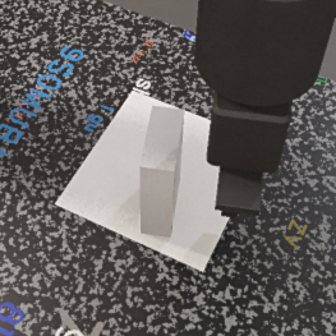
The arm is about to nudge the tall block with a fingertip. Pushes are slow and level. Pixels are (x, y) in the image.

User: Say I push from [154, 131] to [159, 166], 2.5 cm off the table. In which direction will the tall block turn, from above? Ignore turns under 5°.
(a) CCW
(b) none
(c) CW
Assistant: b
